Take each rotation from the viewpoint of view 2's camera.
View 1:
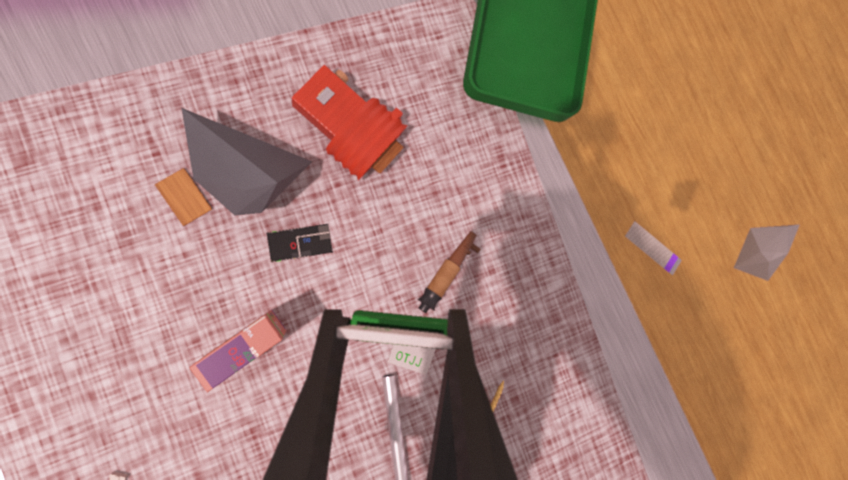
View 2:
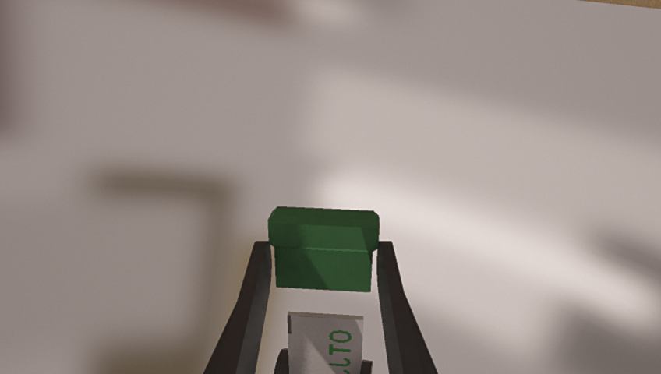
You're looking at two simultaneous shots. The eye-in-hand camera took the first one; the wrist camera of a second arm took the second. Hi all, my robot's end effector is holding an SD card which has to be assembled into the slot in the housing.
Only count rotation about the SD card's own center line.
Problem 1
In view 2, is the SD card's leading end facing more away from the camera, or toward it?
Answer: Toward
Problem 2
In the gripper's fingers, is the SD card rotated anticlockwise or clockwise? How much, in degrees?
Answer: Anticlockwise, 6°
